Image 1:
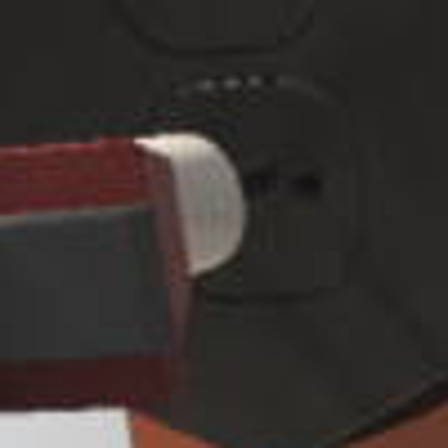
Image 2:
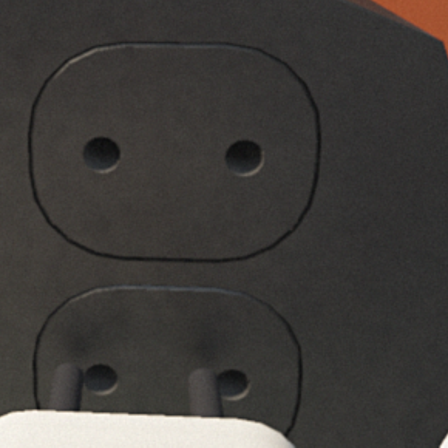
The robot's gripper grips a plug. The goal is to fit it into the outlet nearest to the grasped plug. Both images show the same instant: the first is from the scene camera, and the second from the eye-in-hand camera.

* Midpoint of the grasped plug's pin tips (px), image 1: [214, 179]
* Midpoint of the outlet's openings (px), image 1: [251, 190]
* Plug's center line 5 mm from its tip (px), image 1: [192, 186]
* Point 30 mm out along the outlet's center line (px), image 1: [118, 232]
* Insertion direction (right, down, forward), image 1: [0.58, -0.23, 0.78]
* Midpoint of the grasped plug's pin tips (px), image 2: [135, 377]
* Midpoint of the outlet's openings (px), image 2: [166, 382]
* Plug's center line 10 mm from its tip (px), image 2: [134, 424]
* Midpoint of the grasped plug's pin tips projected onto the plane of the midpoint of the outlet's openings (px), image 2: [136, 367]
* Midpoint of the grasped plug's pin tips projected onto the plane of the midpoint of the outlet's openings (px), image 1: [223, 176]
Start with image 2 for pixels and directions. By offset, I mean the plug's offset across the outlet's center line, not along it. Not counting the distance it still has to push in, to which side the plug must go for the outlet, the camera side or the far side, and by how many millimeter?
To the far side, 2 mm.
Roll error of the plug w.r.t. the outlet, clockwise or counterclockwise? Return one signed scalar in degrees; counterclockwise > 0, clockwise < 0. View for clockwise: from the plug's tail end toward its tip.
0
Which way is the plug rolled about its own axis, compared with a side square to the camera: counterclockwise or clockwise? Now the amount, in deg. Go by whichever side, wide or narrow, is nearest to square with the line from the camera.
0 degrees
